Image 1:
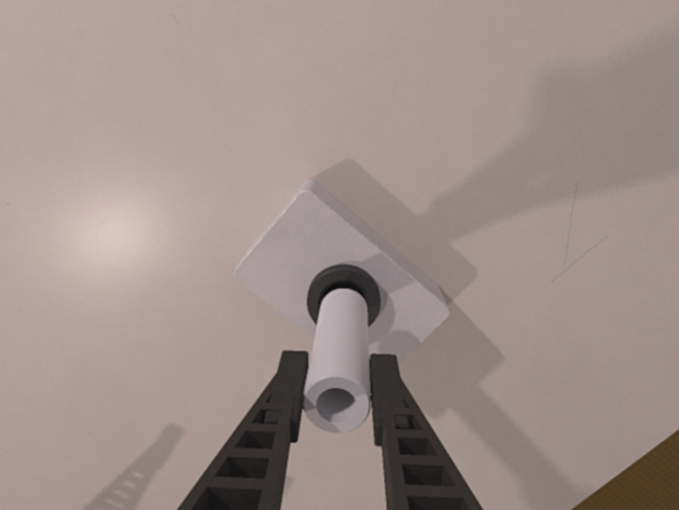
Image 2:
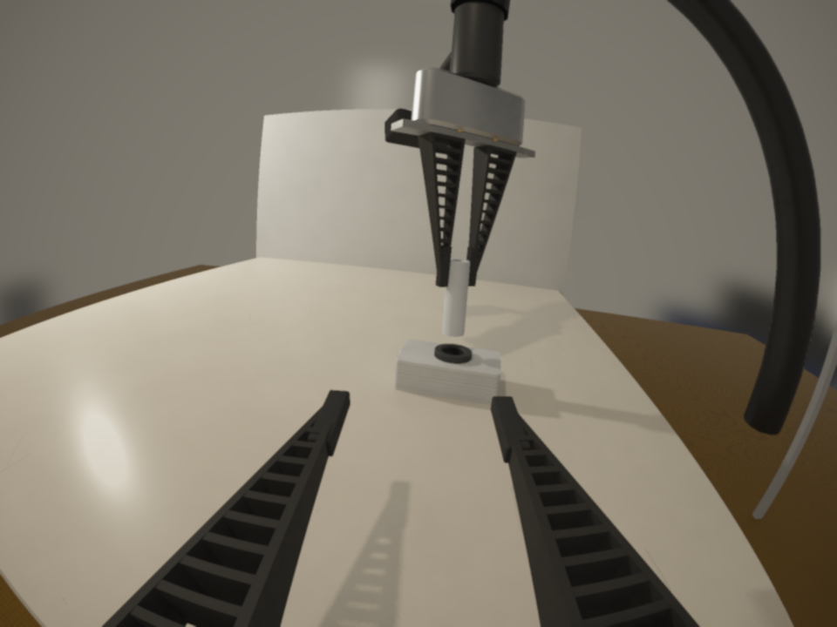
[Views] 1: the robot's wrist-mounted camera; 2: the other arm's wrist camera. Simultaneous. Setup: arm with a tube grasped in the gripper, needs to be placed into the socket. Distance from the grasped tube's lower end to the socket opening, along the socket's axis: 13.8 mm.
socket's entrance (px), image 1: (343, 303)
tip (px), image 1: (343, 310)
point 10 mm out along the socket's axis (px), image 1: (343, 314)
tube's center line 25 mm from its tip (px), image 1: (341, 340)
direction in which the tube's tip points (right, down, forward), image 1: [0.05, -0.29, 0.96]
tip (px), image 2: (453, 333)
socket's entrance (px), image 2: (453, 350)
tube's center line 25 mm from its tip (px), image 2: (455, 304)
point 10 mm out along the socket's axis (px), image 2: (454, 339)
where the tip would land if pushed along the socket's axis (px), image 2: (451, 348)
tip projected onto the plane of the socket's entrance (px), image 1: (344, 295)

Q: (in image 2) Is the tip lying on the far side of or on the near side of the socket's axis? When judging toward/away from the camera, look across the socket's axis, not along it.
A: far side

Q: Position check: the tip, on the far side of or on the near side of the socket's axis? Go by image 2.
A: far side

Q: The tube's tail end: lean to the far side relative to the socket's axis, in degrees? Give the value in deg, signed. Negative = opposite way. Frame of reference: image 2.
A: 1

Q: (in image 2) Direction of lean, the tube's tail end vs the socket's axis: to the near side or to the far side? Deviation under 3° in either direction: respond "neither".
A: neither

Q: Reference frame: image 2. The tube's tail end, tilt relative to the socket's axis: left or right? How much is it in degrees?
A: 2° left

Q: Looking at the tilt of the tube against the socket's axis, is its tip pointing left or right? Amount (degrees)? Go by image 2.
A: 2° right

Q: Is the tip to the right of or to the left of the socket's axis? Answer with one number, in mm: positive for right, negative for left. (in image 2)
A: -2
